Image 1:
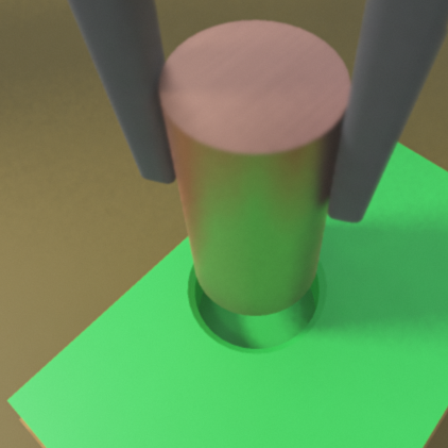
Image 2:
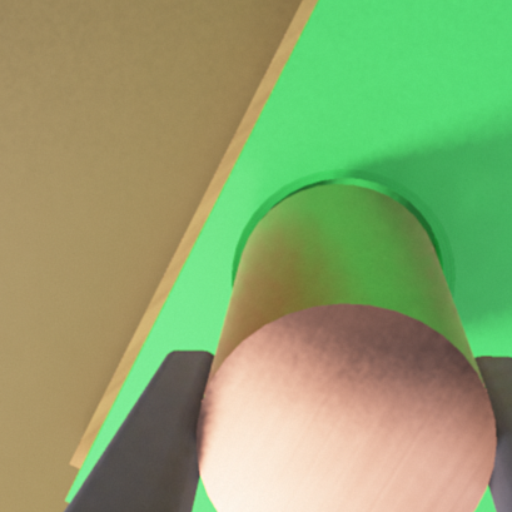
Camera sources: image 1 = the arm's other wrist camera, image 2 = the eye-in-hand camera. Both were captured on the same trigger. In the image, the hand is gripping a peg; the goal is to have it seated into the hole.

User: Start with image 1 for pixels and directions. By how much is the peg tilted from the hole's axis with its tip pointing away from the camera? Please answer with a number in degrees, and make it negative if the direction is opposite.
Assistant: 0
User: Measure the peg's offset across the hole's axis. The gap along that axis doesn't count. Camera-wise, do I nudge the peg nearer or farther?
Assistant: nearer
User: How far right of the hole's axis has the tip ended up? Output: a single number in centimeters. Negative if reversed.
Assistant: -0.03
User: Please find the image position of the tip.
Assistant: (256, 256)
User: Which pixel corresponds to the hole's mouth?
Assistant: (257, 283)
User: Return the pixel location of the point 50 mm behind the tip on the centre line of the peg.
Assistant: (255, 95)
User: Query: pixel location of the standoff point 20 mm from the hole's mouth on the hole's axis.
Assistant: (257, 240)
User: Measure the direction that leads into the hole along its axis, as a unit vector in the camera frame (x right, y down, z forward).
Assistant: [-0.03, 0.61, 0.79]
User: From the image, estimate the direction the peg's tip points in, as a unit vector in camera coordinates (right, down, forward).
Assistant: [-0.03, 0.61, 0.79]
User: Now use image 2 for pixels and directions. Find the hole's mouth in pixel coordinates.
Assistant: (343, 280)
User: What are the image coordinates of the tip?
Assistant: (338, 283)
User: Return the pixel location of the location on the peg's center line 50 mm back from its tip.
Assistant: (344, 432)
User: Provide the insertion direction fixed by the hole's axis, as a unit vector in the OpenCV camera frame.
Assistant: [0.03, -0.34, 0.94]
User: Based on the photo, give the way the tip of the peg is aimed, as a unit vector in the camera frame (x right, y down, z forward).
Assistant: [0.03, -0.34, 0.94]
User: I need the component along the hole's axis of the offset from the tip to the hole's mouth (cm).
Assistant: 0.89 cm
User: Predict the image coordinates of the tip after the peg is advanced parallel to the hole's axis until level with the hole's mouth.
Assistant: (337, 266)
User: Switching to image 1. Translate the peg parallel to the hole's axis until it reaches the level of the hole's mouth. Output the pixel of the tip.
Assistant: (256, 274)
